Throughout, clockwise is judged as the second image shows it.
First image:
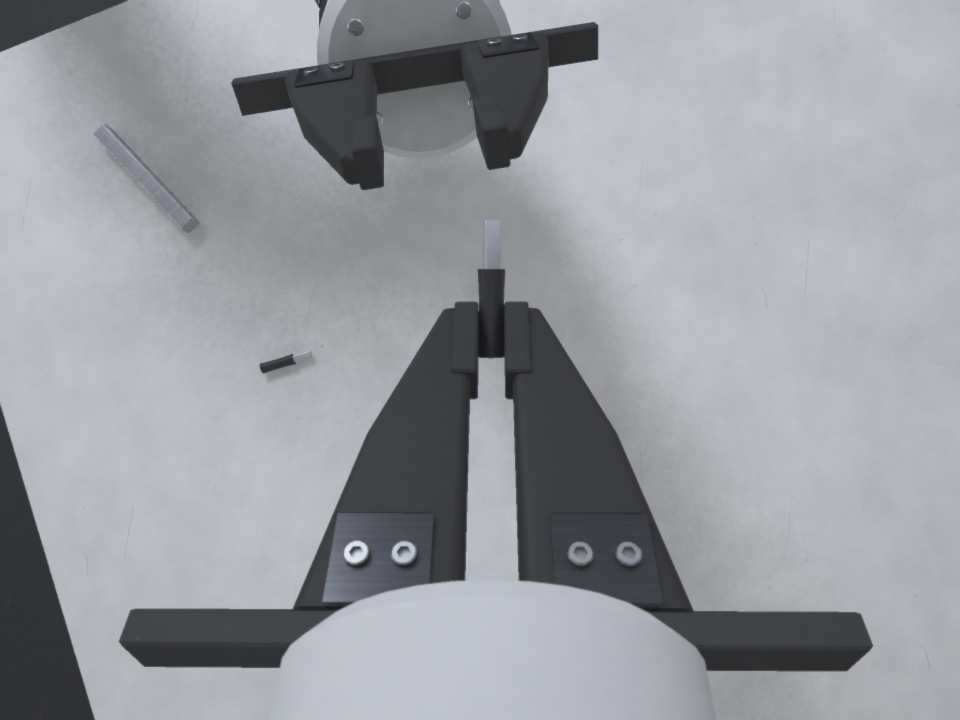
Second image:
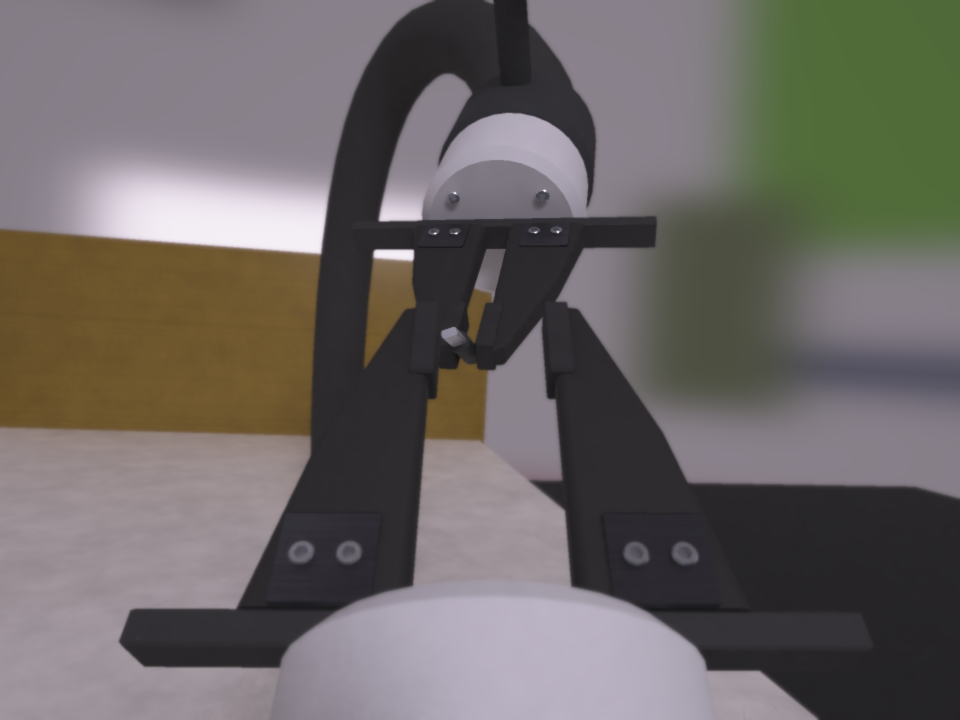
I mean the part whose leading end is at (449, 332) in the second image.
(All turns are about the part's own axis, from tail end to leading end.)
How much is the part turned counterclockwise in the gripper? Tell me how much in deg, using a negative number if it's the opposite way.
+20
